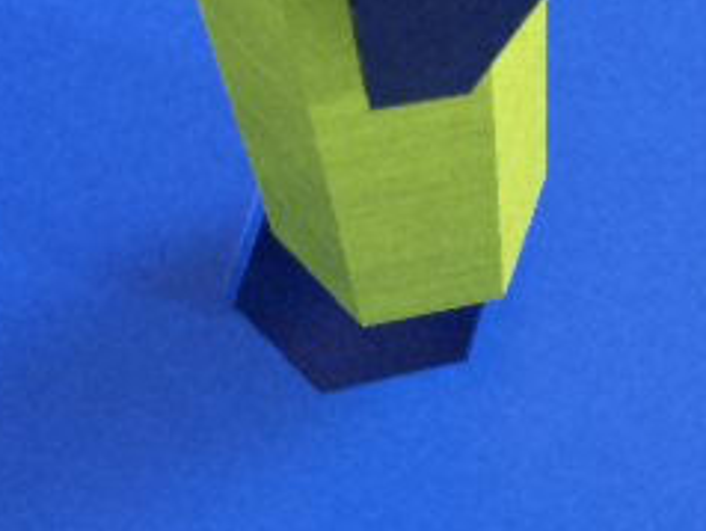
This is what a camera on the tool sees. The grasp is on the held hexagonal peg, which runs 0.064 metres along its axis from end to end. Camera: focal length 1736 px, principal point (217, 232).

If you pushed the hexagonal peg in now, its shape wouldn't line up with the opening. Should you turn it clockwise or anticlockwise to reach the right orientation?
Turn it anticlockwise.
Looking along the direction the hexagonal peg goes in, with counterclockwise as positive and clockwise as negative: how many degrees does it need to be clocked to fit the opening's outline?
3°
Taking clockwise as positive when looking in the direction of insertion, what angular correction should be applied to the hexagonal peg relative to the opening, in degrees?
-3°
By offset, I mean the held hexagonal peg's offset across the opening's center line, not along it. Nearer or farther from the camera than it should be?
farther
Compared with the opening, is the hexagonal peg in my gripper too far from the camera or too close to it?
It's too far from the camera.
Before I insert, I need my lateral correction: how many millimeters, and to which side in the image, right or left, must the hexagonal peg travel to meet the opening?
4 mm, left
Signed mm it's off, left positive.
-4 mm
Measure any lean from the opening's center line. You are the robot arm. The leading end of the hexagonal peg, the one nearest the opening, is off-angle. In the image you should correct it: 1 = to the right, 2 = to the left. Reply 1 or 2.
2
